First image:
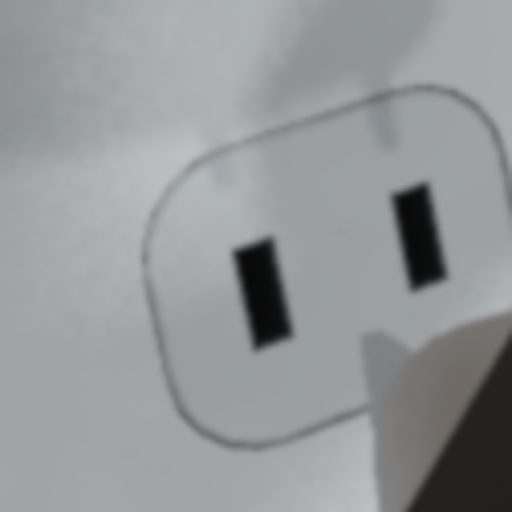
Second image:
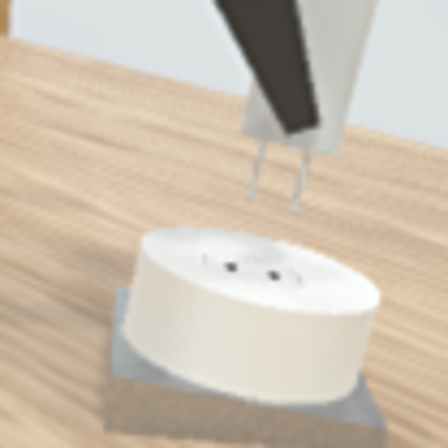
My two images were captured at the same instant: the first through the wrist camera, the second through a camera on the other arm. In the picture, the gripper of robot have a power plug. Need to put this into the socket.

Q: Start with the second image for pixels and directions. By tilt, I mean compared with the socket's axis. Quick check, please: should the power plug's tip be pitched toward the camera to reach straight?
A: No

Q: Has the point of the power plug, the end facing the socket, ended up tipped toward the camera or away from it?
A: Toward the camera

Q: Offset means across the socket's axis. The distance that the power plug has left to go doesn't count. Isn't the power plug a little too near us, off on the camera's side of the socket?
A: Yes

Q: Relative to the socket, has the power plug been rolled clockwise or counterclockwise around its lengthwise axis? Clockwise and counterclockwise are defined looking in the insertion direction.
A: clockwise

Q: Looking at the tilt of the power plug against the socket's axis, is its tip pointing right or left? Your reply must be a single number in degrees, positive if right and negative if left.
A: -1
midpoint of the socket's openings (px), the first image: x=342, y=265
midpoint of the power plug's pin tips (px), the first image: x=460, y=351
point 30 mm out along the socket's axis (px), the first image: x=510, y=385
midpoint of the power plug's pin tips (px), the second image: x=271, y=205
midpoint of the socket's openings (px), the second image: x=252, y=271
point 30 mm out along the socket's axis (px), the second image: x=277, y=171
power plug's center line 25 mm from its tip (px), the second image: x=293, y=119
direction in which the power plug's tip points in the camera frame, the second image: [-0.22, 0.95, 0.24]
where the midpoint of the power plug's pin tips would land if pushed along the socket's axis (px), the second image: x=254, y=272
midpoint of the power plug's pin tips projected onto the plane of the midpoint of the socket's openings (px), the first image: x=351, y=273

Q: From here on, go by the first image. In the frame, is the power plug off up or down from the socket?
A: down

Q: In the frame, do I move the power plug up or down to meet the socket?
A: up

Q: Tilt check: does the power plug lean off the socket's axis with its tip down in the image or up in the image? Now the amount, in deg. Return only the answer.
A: 2° down
